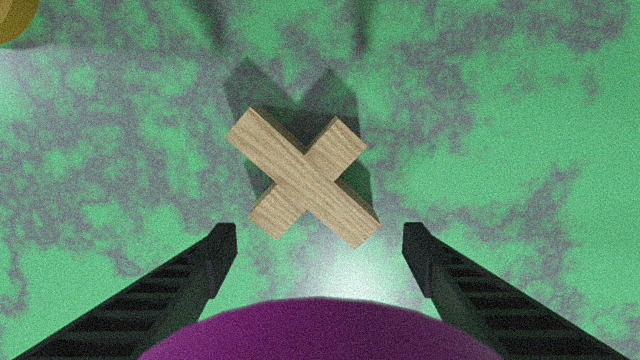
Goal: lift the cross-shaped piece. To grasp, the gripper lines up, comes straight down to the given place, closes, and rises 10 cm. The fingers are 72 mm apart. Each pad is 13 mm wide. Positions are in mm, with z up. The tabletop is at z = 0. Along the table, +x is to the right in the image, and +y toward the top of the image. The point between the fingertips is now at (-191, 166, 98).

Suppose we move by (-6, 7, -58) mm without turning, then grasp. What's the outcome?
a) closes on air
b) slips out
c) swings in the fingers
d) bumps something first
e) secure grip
a

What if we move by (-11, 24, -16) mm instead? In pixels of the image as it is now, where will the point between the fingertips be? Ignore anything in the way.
(297, 176)

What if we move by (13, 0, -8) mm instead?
(347, 230)

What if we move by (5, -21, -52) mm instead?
(328, 232)

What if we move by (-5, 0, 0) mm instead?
(307, 238)

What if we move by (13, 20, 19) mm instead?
(354, 211)

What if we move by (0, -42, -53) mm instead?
(319, 262)

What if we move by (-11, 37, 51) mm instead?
(278, 191)

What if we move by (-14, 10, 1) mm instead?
(285, 218)
